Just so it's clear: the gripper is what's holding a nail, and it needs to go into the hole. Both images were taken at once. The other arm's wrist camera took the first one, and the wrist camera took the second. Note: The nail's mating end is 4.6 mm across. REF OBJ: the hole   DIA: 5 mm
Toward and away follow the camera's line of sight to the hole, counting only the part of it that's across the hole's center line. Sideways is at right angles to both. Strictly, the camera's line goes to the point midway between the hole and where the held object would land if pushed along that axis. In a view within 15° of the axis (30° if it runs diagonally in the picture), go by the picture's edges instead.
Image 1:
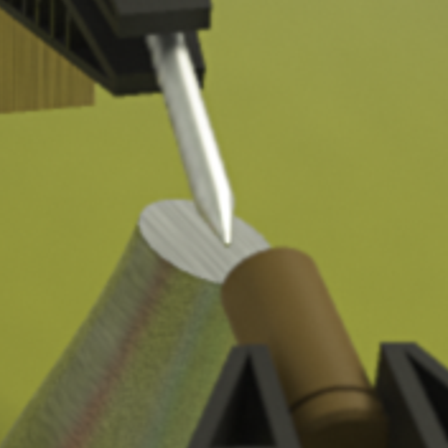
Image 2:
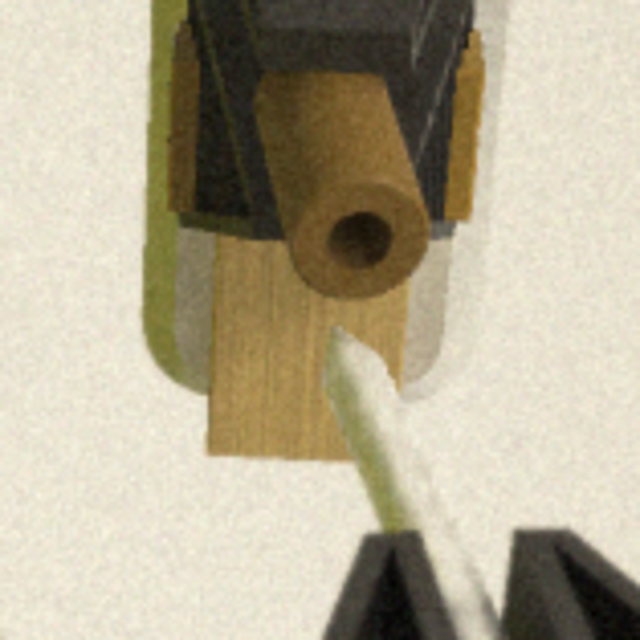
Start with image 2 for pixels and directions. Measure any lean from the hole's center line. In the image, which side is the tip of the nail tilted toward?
Left
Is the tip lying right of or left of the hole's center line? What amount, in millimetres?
4 mm left
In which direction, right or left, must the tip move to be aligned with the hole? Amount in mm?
4 mm right
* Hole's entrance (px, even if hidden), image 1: [268, 283]
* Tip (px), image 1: [227, 244]
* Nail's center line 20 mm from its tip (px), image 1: [192, 131]
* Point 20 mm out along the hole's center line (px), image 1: [220, 171]
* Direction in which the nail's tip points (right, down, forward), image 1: [0.11, 0.75, -0.65]
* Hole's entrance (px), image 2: [359, 241]
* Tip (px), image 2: [333, 329]
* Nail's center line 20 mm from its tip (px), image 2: [394, 470]
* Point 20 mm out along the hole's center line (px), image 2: [399, 379]
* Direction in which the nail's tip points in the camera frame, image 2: [-0.07, -0.57, 0.82]
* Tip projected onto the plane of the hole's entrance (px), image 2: [315, 257]
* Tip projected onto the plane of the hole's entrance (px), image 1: [252, 307]
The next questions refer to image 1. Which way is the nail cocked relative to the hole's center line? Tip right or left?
Left
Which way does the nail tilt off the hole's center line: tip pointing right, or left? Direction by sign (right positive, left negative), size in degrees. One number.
-4
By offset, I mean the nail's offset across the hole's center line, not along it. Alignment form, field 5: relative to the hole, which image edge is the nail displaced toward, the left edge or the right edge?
Left edge
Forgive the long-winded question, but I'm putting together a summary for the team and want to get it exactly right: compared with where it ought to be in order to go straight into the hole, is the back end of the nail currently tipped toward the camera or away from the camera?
Toward
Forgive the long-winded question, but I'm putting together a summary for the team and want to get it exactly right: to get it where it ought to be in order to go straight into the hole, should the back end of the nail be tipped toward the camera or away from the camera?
Away
